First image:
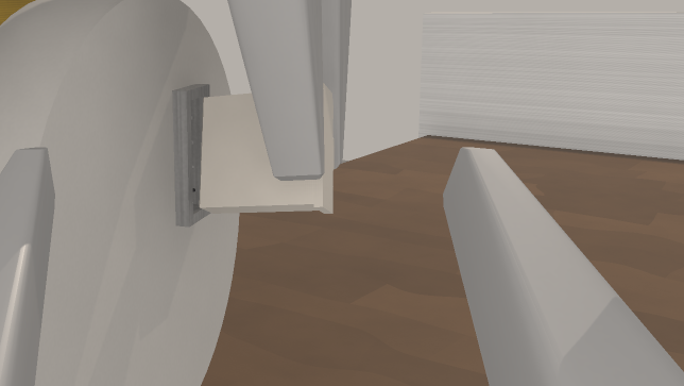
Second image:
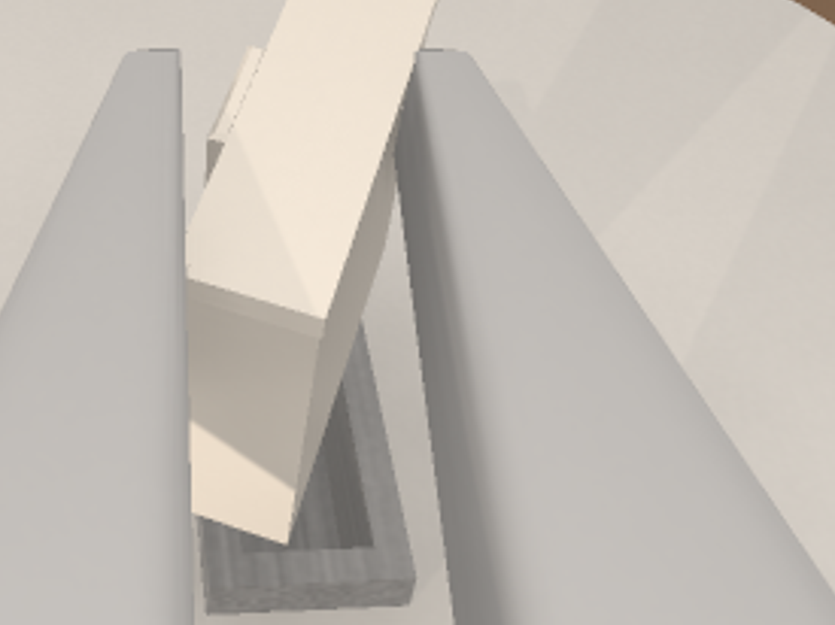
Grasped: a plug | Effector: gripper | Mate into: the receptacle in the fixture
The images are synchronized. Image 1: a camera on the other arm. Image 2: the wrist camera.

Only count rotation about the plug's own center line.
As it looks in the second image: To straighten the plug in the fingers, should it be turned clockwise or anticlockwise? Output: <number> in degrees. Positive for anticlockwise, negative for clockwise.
20

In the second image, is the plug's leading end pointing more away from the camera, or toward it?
away

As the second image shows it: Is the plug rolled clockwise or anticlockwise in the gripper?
clockwise
